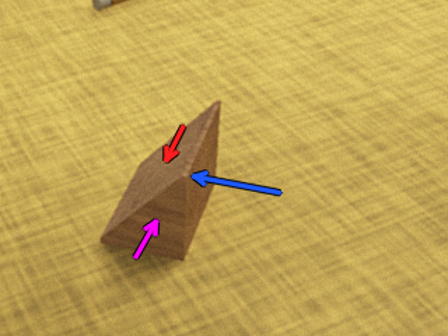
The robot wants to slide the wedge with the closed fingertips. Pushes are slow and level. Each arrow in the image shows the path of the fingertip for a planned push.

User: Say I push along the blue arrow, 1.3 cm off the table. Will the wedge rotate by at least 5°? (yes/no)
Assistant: yes
